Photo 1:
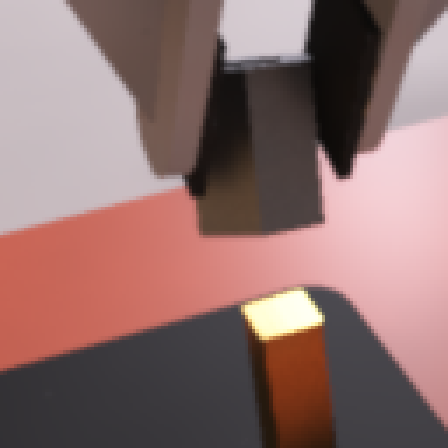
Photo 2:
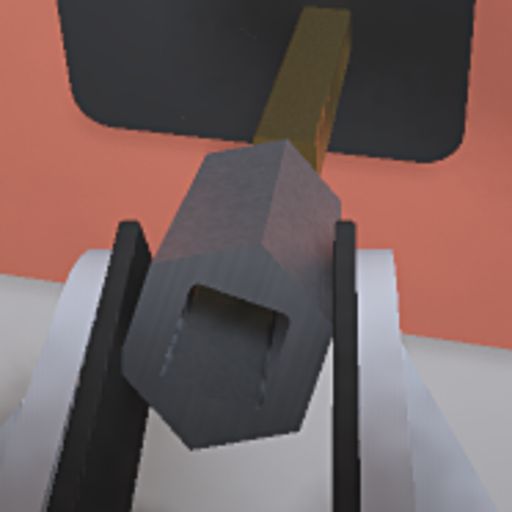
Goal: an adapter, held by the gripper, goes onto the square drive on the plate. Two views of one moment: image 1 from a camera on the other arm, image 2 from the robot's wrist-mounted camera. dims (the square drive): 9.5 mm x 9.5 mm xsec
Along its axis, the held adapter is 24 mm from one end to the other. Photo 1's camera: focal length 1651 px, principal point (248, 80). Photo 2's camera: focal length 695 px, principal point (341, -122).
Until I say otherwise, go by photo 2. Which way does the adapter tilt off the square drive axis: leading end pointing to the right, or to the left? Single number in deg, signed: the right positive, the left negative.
-2
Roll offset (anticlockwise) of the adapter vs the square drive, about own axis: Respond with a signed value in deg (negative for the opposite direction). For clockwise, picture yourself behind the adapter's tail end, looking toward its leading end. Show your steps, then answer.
Across its leading end, its midline runs from (193, 191) to (328, 238)
Matched to the square drive, that would run from (190, 211) to (332, 217)
So it's rolled about 17° clockwise
=> -17
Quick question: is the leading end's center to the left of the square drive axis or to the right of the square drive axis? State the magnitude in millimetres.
1.1 mm left
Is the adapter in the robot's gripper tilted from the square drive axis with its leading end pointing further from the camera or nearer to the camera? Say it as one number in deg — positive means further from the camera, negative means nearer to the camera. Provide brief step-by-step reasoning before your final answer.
If it were straight, the adapter would be seen about 49° from end-on
It's seen about 29° from end-on
Its tail end leans 49 - 29 = 20° nearer to the camera, so its leading end points further from the camera
=> 20
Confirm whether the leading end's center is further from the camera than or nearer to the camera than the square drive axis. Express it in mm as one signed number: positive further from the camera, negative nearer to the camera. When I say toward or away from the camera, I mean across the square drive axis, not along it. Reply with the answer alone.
-4.2
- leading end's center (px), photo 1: (262, 223)
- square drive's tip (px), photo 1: (282, 313)
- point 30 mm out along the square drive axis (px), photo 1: (259, 134)
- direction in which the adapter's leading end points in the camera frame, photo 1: [0.10, 0.99, 0.09]
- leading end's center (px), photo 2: (261, 214)
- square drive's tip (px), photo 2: (285, 165)
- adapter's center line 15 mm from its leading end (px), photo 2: (241, 288)
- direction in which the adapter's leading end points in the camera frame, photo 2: [0.02, -0.04, 1.00]
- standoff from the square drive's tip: 13.2 mm
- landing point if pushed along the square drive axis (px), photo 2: (284, 141)
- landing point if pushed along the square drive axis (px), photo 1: (272, 299)
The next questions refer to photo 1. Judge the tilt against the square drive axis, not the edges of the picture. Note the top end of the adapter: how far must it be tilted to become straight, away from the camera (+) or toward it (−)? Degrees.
-20°
